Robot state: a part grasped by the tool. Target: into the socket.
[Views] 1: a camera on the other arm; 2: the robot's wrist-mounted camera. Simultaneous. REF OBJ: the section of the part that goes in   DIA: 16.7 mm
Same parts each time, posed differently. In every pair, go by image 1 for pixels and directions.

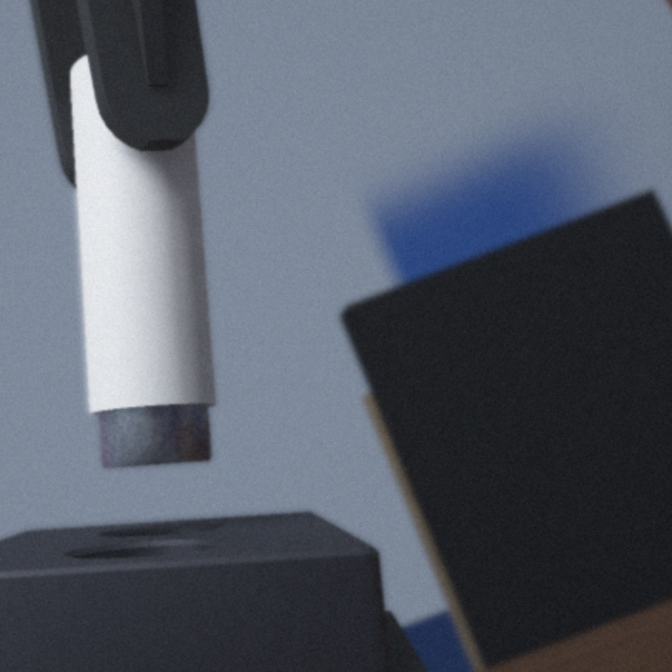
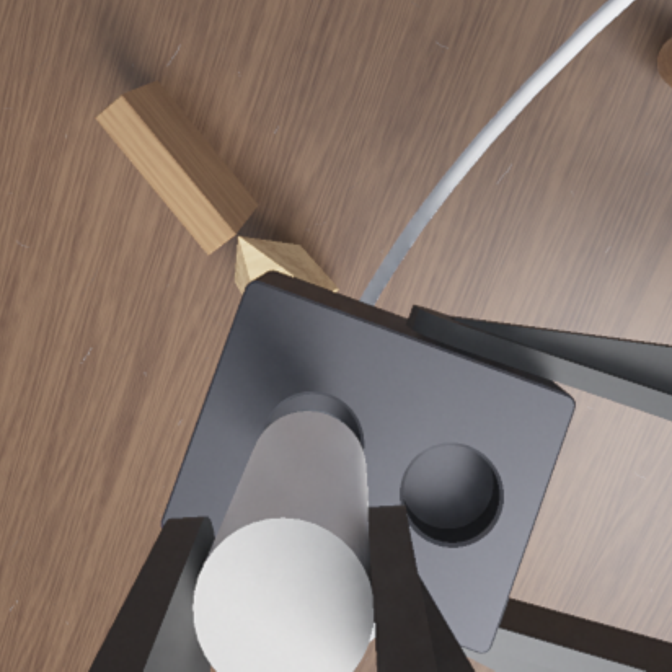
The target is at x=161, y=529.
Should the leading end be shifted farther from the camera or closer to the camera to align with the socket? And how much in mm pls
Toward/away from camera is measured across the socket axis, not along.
0.0 mm

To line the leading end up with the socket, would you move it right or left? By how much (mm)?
0.0 mm

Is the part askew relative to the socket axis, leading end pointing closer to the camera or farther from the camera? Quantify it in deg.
0°

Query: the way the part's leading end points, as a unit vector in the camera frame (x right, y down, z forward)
[0.07, 0.99, -0.15]

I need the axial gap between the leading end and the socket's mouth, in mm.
9.5 mm

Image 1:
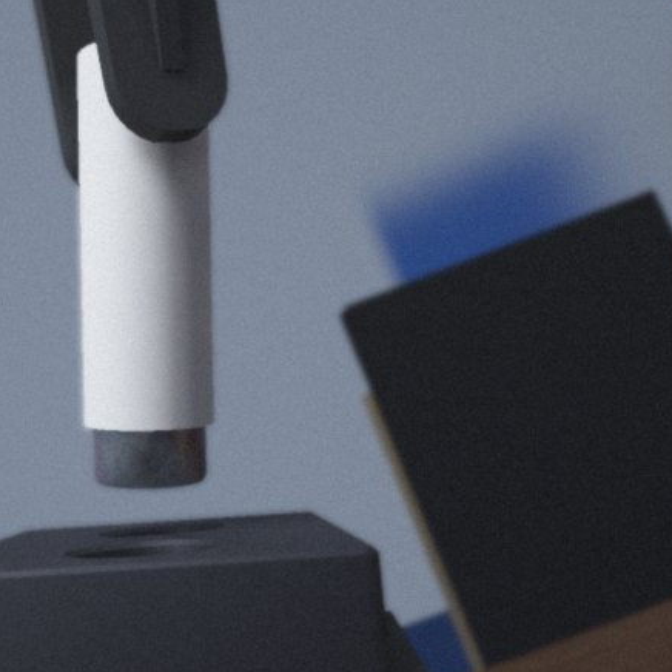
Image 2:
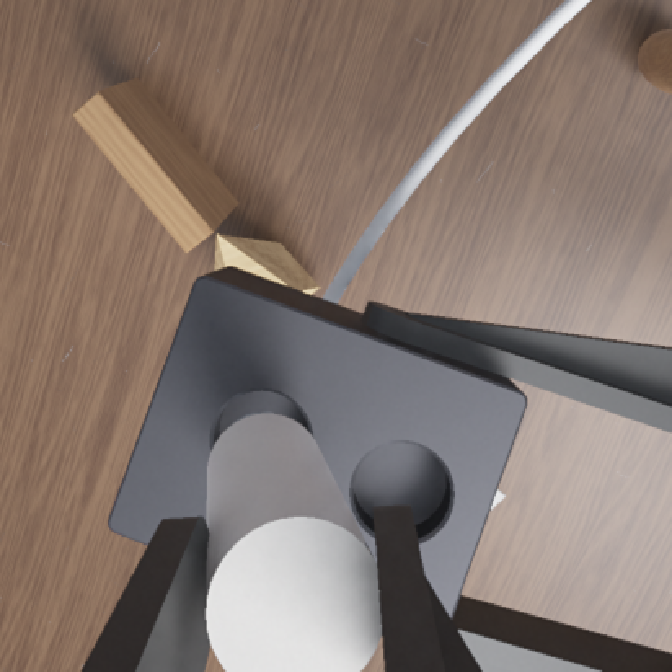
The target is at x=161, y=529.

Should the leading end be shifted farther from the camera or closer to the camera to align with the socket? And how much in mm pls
farther, 1.3 mm

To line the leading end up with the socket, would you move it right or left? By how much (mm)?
right, 1.1 mm

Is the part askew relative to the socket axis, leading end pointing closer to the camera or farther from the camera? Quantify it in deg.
farther, 9°

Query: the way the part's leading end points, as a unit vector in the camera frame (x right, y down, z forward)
[0.02, 1.00, 0.00]

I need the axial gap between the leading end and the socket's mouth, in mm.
7.4 mm

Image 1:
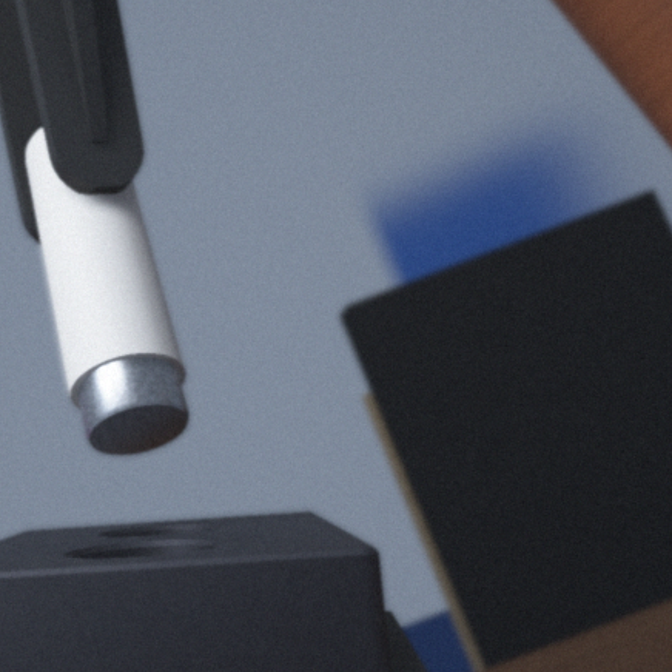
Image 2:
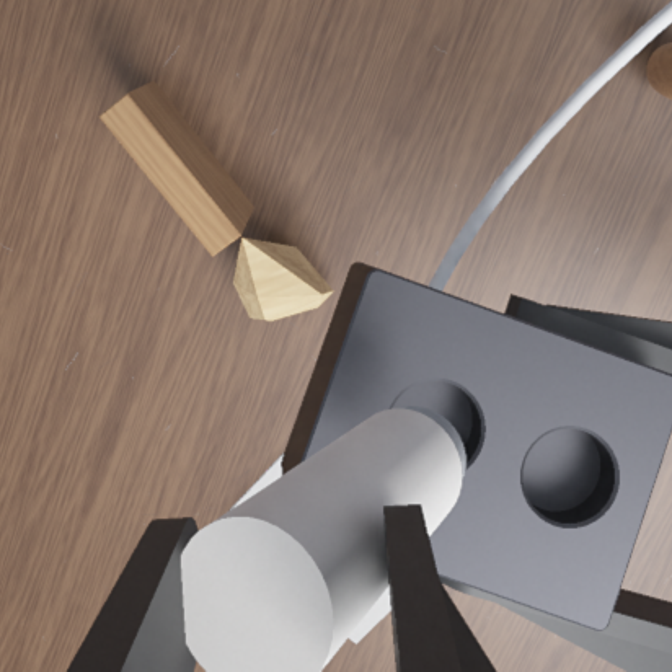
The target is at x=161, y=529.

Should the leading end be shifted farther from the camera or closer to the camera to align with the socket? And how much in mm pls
closer, 5.2 mm

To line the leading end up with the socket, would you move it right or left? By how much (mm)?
right, 2.4 mm

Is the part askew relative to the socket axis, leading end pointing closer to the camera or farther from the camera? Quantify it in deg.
closer, 25°

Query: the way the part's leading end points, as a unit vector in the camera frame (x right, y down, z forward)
[0.22, 0.81, -0.54]

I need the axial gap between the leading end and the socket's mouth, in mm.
14.9 mm

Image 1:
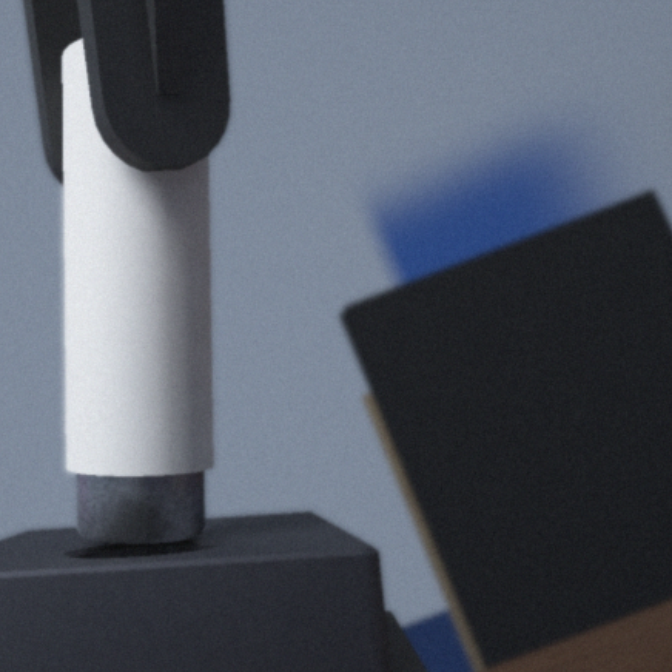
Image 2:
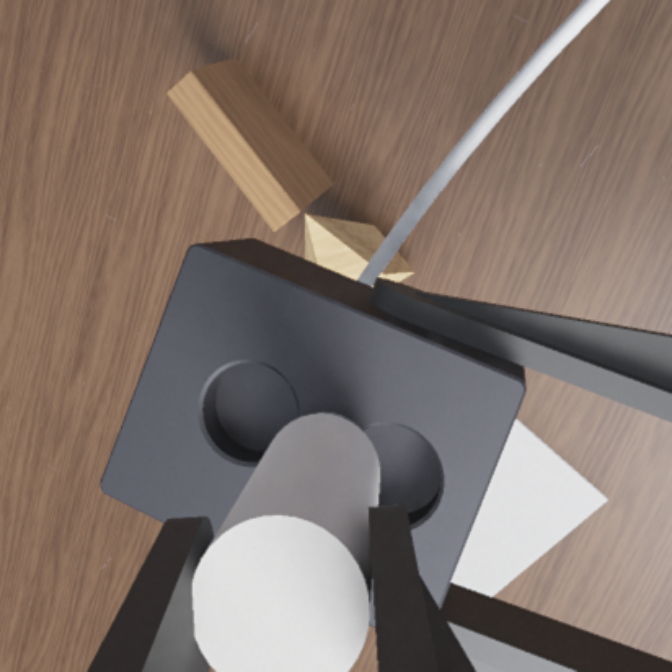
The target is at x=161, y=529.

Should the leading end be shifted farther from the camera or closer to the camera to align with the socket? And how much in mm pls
farther, 15.7 mm

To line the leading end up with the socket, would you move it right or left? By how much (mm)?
right, 2.8 mm

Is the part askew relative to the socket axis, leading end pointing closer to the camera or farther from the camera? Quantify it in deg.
farther, 6°

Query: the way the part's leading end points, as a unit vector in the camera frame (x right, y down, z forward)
[0.01, 1.00, -0.04]

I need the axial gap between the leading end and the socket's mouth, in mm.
1.1 mm

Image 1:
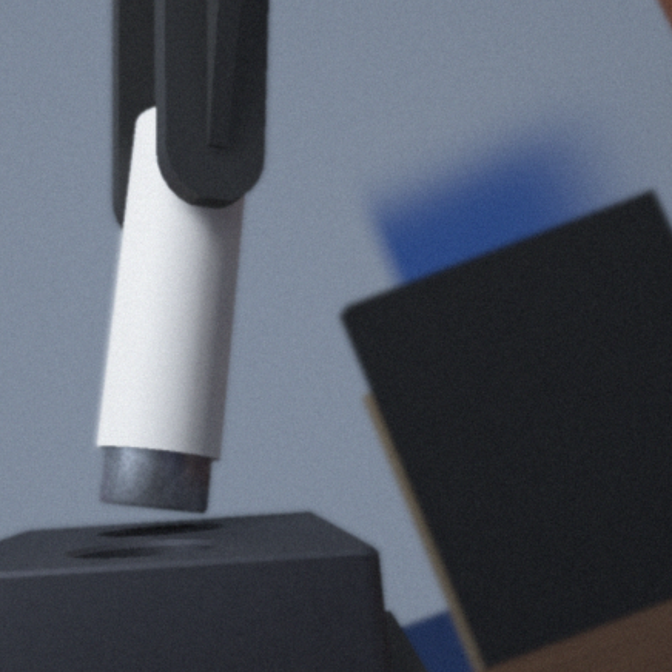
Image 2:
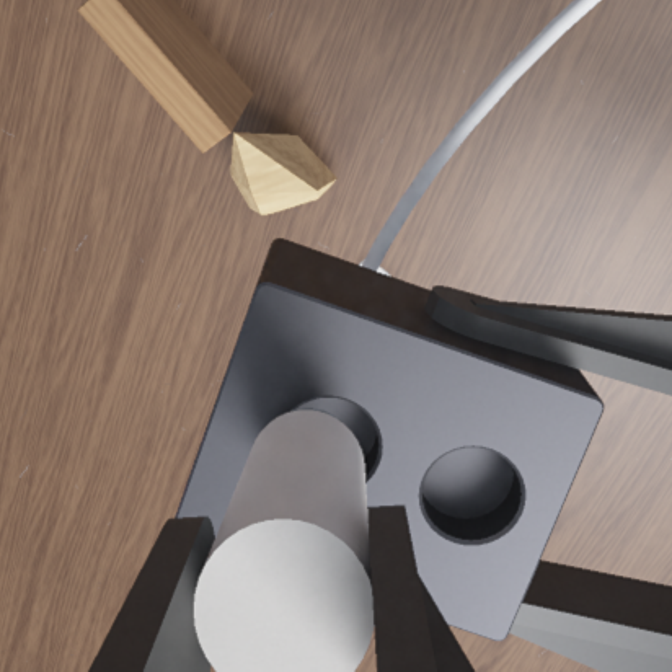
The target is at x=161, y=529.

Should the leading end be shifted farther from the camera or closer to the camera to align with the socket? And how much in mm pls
closer, 3.4 mm

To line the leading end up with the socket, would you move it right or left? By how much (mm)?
right, 1.1 mm

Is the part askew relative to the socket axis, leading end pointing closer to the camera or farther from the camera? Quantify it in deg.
closer, 3°

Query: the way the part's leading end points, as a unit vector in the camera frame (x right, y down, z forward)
[-0.11, 0.97, -0.20]

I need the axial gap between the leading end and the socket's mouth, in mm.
3.0 mm

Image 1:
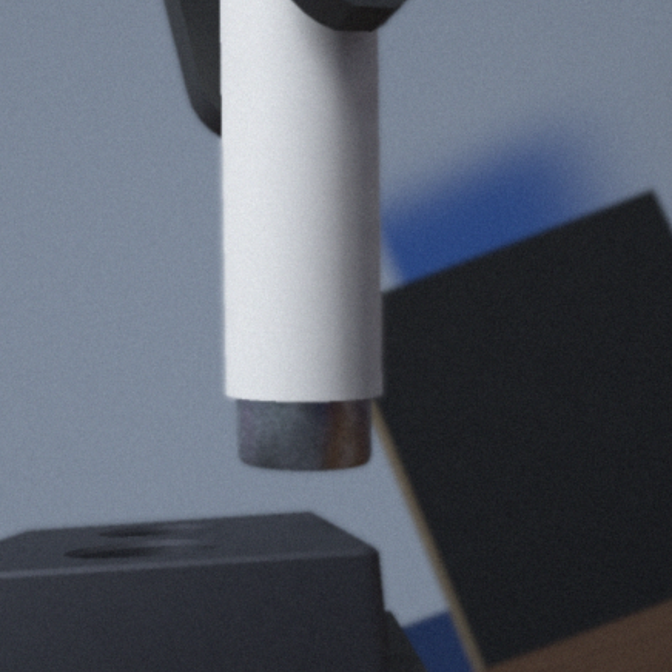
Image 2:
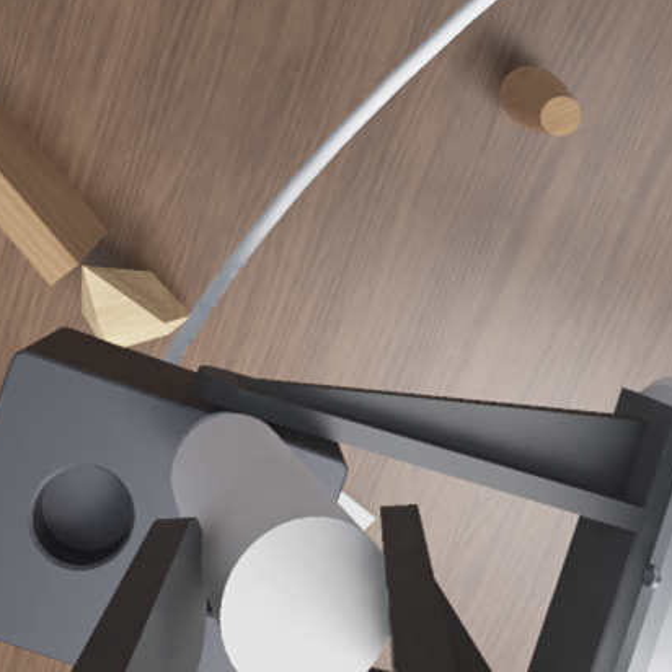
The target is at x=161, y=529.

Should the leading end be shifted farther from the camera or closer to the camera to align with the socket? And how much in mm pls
farther, 19.9 mm

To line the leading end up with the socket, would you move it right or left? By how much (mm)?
left, 19.9 mm

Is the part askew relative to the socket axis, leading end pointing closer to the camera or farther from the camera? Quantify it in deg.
farther, 10°

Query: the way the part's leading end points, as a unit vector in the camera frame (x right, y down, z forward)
[0.02, 1.00, 0.03]

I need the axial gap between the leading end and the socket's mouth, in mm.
8.8 mm
